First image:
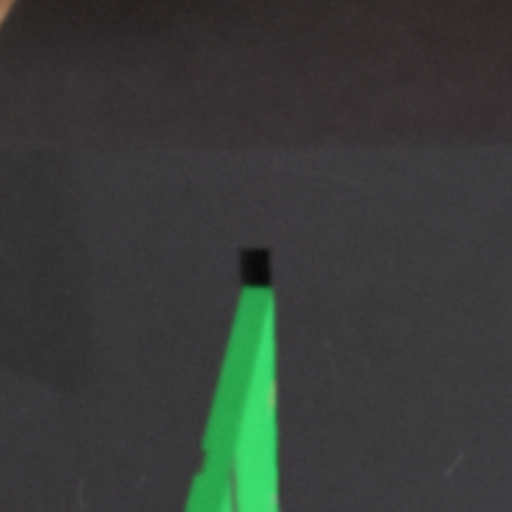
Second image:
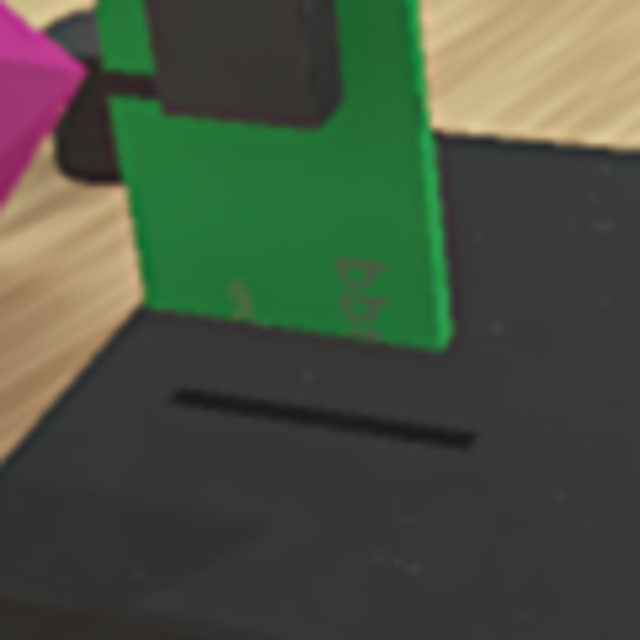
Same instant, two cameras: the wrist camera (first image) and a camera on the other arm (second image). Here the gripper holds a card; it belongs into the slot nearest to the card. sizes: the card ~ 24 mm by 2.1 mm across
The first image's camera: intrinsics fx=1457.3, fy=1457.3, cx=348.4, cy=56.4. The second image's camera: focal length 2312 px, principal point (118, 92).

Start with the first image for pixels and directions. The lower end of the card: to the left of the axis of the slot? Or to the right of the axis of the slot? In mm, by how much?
right, 0.5 mm
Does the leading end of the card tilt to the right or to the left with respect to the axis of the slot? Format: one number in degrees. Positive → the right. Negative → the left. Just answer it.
4
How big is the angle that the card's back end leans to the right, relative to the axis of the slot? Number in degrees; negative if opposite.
-4
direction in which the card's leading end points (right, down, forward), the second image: [0.14, 0.88, 0.46]
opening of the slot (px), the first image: (259, 378)
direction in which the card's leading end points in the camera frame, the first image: [0.07, -0.40, 0.91]
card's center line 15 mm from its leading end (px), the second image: (271, 148)
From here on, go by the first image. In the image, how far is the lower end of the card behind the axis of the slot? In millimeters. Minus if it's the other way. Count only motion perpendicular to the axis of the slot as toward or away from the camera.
-1.7
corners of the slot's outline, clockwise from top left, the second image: (179, 387), (479, 433), (468, 451), (165, 403)
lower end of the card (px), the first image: (261, 421)
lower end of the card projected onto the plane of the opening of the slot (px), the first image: (267, 361)
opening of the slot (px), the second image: (318, 417)
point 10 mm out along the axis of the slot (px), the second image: (308, 302)
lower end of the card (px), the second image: (293, 321)
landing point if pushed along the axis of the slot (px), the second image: (301, 410)
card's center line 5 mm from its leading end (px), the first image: (253, 464)
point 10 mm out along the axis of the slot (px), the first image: (251, 457)
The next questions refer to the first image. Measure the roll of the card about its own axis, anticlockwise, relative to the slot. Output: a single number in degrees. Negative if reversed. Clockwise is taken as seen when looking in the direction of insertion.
-1
